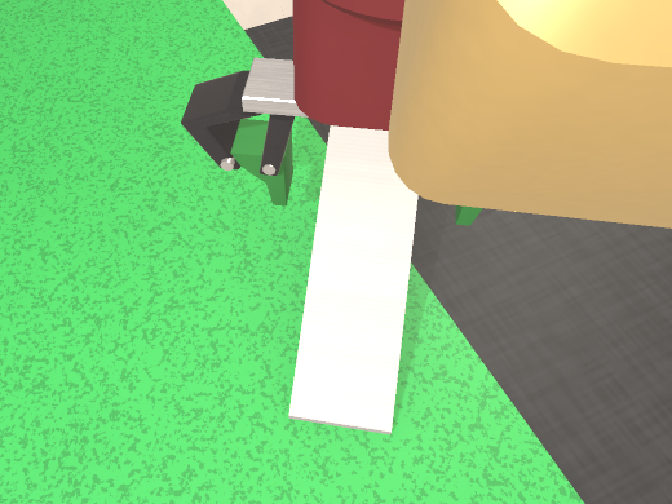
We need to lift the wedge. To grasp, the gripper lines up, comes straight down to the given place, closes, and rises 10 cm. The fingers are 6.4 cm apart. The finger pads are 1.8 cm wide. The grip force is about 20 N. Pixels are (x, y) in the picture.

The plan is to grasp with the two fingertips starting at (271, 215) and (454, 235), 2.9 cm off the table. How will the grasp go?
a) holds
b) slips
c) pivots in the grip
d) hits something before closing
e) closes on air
a
